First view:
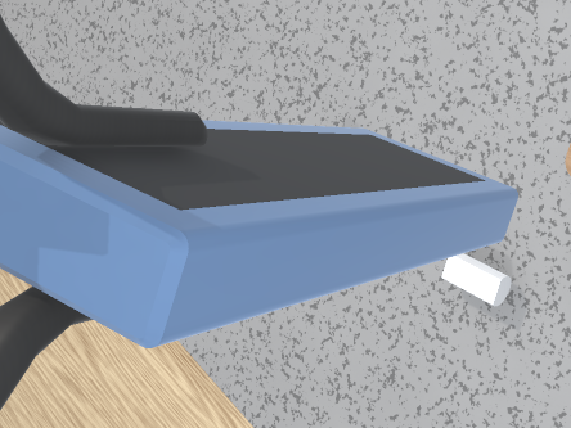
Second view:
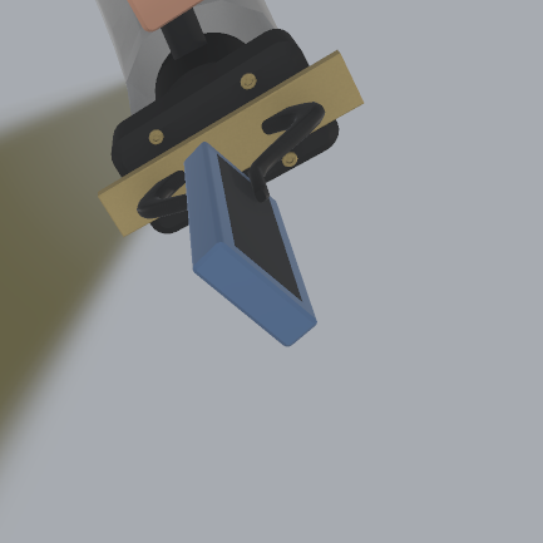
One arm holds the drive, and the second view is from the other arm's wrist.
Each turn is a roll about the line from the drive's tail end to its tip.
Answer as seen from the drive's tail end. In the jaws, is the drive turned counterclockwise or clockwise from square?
clockwise
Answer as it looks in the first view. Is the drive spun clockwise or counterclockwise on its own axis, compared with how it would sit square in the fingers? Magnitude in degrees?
clockwise, 18°
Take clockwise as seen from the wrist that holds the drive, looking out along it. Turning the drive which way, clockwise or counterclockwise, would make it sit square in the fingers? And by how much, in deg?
counterclockwise, 18°
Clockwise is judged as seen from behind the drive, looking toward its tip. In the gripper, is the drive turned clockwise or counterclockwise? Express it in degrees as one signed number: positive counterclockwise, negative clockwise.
-18
